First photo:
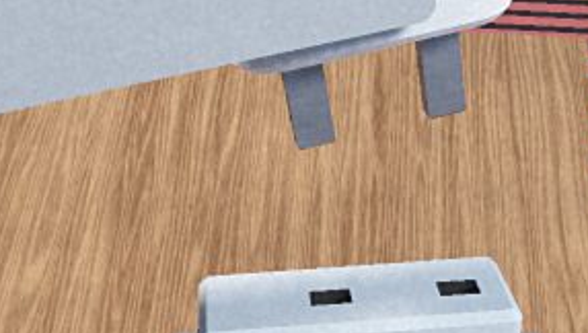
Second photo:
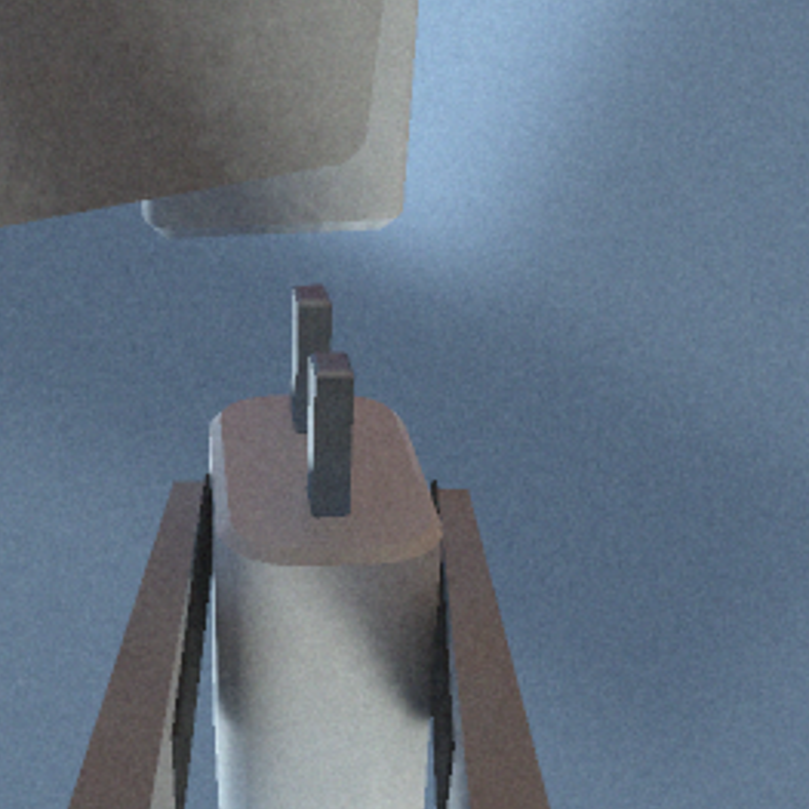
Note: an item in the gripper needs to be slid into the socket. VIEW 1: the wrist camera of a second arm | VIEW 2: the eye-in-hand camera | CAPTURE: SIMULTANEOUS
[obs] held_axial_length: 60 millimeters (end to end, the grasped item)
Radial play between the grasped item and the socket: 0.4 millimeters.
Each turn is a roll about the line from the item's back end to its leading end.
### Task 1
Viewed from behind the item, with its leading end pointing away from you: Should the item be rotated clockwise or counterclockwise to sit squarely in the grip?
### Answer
Counterclockwise
